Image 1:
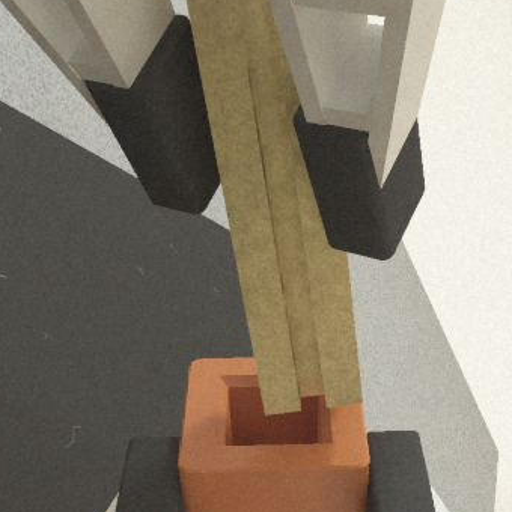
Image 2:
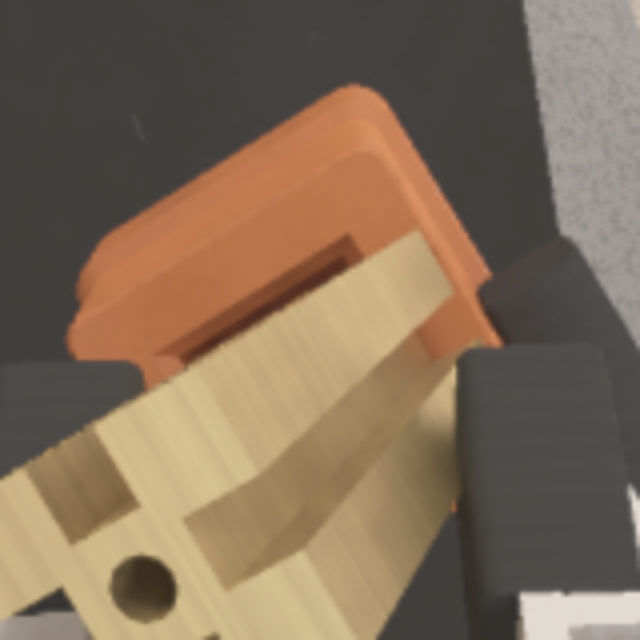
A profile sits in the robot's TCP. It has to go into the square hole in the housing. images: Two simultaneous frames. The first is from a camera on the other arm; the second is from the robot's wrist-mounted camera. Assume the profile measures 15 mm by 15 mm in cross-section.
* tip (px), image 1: (312, 385)
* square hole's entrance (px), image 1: (273, 407)
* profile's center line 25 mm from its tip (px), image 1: (290, 230)
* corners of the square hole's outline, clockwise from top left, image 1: (227, 380), (318, 378), (322, 437), (223, 439)
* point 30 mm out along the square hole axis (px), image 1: (266, 235)
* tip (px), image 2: (383, 361)
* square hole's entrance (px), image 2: (311, 391)
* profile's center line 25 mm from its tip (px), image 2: (324, 417)
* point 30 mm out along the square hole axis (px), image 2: (311, 492)
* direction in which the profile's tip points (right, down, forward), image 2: [0.17, -0.21, 0.96]
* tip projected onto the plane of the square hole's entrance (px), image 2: (381, 350)
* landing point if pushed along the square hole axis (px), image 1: (312, 407)
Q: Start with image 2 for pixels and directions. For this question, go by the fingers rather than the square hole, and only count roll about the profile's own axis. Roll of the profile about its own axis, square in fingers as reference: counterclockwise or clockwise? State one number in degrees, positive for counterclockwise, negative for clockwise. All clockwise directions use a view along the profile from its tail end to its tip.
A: 29
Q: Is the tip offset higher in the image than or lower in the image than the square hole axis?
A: higher
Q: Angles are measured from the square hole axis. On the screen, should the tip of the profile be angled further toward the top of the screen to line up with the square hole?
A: Yes
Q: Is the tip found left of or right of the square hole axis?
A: right
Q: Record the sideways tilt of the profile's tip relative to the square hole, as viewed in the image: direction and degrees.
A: Right, 11°
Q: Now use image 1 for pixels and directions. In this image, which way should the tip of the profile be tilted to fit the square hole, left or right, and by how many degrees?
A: Left, 7 degrees
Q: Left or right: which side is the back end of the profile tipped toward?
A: Left
